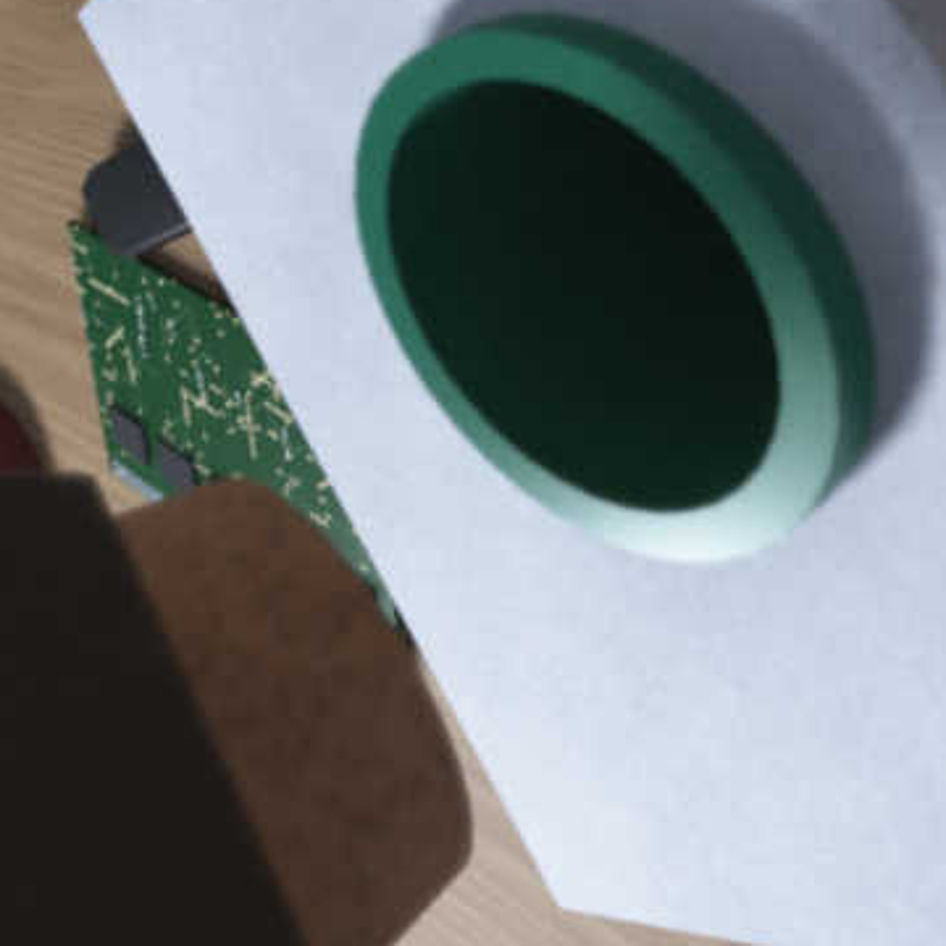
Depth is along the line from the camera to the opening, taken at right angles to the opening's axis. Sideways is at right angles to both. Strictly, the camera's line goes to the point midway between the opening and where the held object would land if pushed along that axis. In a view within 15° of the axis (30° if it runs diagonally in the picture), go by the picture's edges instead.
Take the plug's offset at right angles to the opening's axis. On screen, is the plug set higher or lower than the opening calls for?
lower
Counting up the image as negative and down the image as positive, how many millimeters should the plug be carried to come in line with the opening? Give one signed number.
-10.8 mm
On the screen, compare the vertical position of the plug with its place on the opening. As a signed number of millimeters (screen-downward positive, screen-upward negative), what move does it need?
-10.8 mm
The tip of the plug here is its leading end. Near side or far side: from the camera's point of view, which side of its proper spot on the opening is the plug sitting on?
Far side
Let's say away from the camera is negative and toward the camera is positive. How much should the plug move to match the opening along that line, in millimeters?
+9.2 mm
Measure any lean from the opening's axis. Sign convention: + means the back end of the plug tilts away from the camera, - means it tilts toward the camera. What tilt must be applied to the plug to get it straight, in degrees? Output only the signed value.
-6
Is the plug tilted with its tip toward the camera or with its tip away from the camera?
It's tilted 6° with its tip toward the camera.
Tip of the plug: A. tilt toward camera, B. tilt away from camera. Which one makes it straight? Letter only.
B
